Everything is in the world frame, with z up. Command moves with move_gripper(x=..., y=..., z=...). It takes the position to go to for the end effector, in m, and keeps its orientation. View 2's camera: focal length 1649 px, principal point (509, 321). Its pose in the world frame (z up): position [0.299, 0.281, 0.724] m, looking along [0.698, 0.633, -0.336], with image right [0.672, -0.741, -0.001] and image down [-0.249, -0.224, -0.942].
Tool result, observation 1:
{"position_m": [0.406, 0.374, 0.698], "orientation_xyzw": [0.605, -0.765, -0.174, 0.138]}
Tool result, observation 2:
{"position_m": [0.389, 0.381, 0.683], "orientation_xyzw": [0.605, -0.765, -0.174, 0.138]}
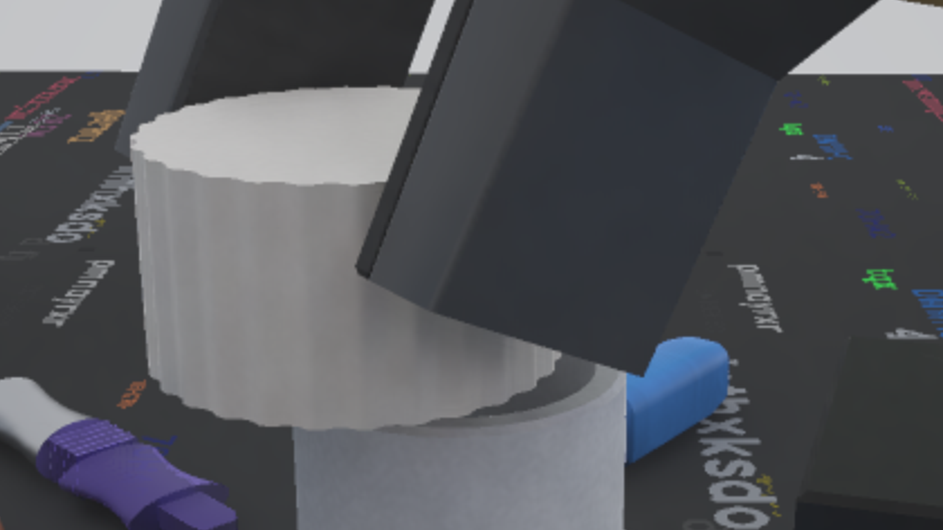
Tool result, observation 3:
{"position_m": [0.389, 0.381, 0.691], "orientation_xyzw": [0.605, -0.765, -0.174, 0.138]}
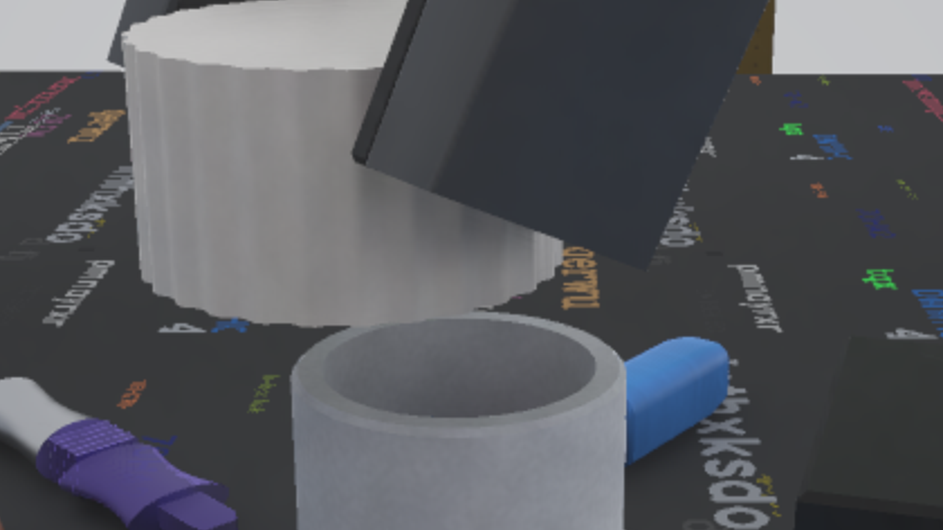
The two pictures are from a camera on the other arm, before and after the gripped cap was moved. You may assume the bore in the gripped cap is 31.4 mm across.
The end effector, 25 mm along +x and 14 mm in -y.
move_gripper(x=0.414, y=0.367, z=0.691)

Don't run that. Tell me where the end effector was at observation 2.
[0.389, 0.381, 0.683]

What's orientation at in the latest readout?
[0.605, -0.765, -0.174, 0.138]
